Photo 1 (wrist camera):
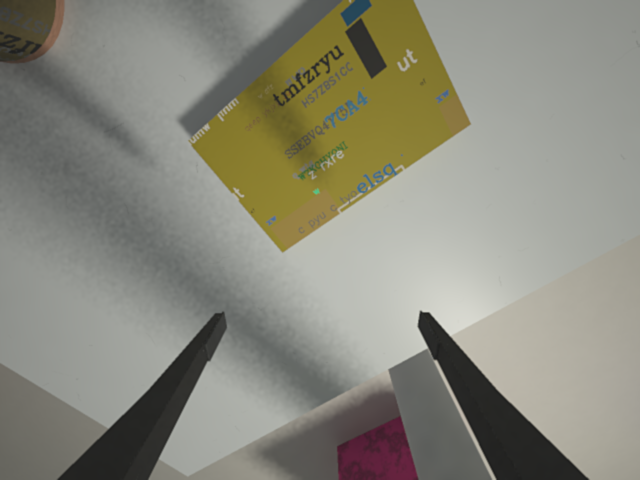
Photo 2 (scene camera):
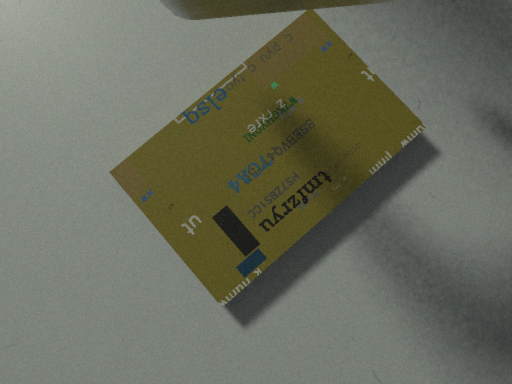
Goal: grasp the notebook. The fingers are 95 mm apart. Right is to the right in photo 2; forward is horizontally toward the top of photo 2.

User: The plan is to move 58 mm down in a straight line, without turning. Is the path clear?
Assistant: Yes.
